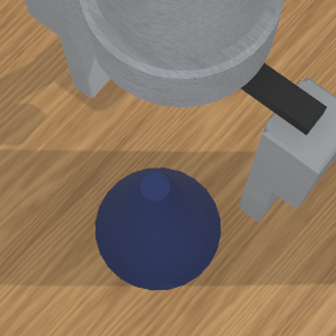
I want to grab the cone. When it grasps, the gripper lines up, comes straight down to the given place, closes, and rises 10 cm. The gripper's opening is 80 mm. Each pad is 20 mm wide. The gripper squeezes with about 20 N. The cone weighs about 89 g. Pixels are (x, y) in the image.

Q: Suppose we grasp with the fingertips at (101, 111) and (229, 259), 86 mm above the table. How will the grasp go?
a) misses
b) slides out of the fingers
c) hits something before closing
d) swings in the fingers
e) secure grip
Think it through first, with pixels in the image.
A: Way in: clear.
Between the pads: nothing. They close 9 mm short of it.
Answer: a
